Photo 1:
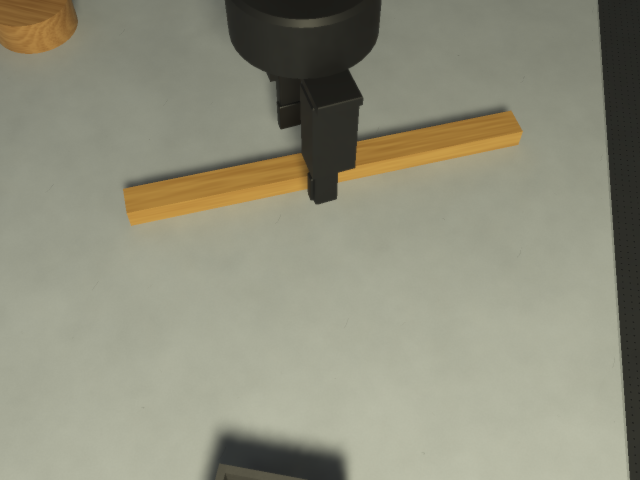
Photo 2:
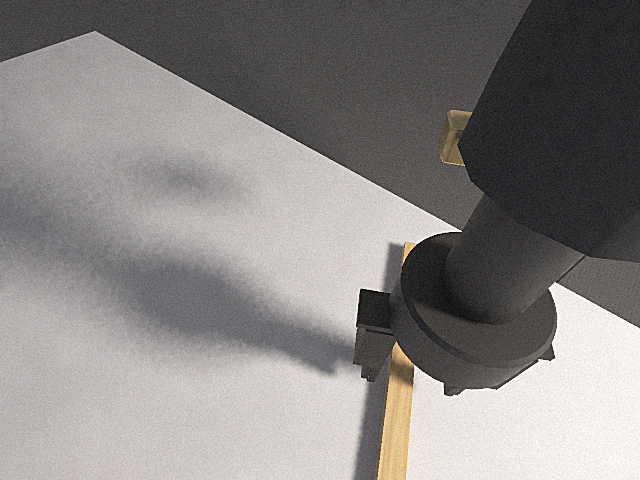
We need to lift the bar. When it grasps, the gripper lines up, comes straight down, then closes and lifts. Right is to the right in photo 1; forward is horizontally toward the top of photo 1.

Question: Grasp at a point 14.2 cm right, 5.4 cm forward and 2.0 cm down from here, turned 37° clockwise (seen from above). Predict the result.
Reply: A finger hits the bar on the way in.
